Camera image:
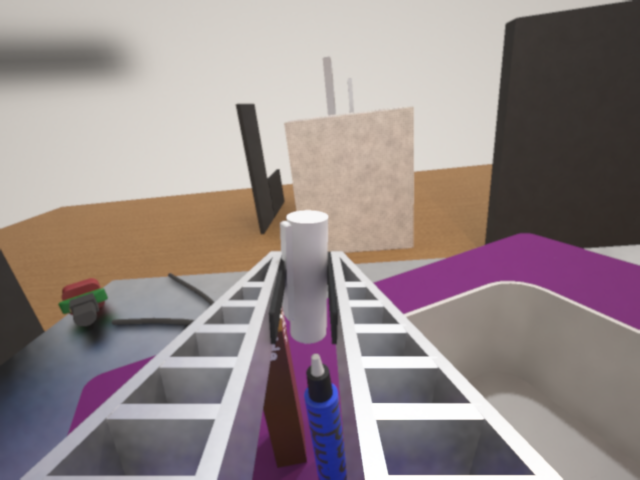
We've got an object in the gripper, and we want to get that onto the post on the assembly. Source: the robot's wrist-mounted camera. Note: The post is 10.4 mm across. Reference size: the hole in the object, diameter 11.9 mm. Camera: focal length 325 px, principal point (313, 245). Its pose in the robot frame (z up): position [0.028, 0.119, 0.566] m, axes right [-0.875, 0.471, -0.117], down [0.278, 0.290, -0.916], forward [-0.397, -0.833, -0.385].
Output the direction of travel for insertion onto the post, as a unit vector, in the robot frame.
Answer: [0.00, 0.00, -1.00]

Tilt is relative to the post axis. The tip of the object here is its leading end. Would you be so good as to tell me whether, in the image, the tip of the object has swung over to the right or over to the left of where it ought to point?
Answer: It has swung 7° over to the left.

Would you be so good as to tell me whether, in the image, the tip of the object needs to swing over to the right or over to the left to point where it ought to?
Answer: It needs to swing 7° over to the right.

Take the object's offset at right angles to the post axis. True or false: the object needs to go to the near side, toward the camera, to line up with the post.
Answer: True

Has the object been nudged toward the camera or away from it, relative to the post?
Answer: Away from it

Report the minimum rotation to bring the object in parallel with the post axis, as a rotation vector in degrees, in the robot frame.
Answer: [3, 6, 0]

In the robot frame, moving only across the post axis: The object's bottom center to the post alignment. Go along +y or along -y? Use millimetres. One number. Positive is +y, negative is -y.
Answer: 6.7
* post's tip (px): (315, 356)
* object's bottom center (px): (308, 332)
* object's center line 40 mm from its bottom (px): (307, 240)
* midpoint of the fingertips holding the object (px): (306, 263)
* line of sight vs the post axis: 49 deg
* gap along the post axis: 7.0 mm
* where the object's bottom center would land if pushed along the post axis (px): (310, 346)
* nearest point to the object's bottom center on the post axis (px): (313, 342)
